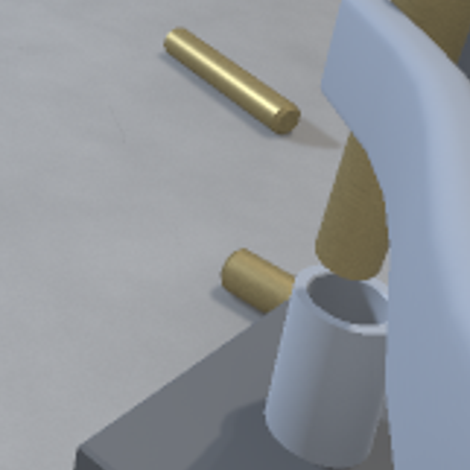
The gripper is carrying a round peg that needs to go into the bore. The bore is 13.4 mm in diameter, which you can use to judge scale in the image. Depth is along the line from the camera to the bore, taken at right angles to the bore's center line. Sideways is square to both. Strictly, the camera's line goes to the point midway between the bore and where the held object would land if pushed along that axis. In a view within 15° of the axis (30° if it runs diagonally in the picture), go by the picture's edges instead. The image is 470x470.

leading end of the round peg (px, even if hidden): (346, 260)
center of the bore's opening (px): (349, 297)
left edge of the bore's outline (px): (309, 283)
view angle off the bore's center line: 57°
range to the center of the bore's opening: 19.7 cm
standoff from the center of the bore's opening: 8.0 mm
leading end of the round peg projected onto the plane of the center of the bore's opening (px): (336, 300)
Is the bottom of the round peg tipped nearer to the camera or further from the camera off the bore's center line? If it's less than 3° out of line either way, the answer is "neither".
further
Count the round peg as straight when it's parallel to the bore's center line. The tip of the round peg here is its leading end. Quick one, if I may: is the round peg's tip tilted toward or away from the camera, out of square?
Away
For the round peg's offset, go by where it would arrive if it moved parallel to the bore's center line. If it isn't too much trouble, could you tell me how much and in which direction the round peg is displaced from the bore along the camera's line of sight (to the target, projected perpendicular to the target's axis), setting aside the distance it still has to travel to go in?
2.0 mm toward the camera
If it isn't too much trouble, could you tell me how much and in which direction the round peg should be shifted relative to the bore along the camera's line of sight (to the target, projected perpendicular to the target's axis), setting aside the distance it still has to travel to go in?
2.0 mm away from the camera
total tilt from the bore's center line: 15°
